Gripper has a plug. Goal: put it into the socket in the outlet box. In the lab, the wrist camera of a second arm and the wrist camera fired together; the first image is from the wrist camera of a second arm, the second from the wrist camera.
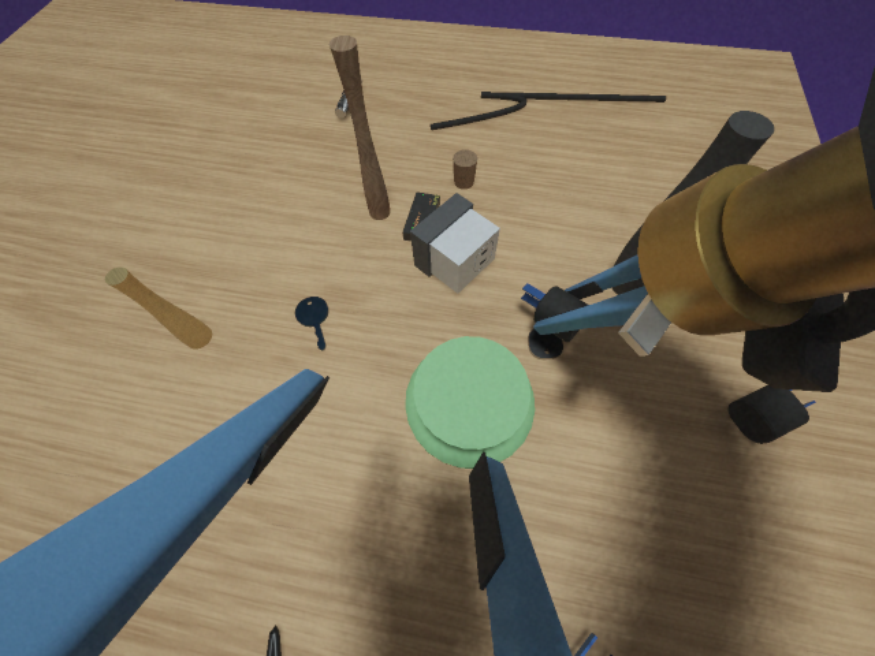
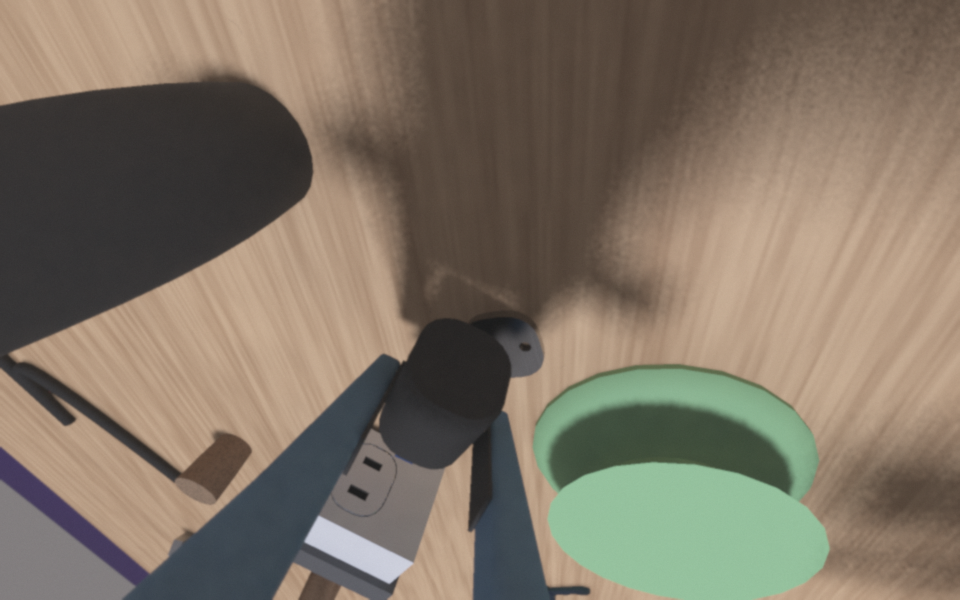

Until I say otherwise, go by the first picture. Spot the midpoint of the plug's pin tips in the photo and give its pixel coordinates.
[523, 290]
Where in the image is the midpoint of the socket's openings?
[483, 256]
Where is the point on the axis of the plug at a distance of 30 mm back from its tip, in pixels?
[557, 311]
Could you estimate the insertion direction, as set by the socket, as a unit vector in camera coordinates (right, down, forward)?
[-0.73, -0.61, 0.32]
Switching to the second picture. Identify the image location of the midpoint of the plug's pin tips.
[411, 441]
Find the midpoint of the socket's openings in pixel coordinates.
[365, 477]
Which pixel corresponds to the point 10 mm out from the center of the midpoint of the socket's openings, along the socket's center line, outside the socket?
[372, 467]
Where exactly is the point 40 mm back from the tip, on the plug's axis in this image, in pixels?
[452, 380]
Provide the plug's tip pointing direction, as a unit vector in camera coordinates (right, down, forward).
[-0.39, 0.65, 0.65]
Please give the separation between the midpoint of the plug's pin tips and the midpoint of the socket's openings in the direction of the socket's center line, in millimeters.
44 mm
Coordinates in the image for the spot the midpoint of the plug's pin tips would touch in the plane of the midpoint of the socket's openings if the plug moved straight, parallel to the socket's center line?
[374, 492]
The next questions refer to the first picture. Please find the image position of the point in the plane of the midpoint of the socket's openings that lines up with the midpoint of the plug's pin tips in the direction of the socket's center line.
[479, 258]
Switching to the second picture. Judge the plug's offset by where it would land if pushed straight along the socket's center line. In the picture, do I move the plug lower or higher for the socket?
Move it higher in the picture.
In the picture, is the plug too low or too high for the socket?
It's too low in the picture.
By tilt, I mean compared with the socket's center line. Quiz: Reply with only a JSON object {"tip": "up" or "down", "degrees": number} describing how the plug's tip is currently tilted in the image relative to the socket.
{"tip": "up", "degrees": 4.5}
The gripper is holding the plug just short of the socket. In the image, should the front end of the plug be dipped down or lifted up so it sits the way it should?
down
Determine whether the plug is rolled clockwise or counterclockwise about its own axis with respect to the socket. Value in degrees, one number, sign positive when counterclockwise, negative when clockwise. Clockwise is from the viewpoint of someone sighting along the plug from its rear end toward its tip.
1.7
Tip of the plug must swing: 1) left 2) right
1
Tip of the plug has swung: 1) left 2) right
2
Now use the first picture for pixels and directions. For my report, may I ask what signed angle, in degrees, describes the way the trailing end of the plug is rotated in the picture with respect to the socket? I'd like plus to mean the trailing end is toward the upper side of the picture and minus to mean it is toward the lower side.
+3.8°
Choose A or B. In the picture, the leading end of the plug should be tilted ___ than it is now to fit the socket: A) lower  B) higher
B
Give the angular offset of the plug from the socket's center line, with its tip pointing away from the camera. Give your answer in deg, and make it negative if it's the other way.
3.6
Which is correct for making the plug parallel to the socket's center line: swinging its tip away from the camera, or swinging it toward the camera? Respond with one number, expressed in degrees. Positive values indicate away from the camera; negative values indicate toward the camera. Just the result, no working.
-3.6
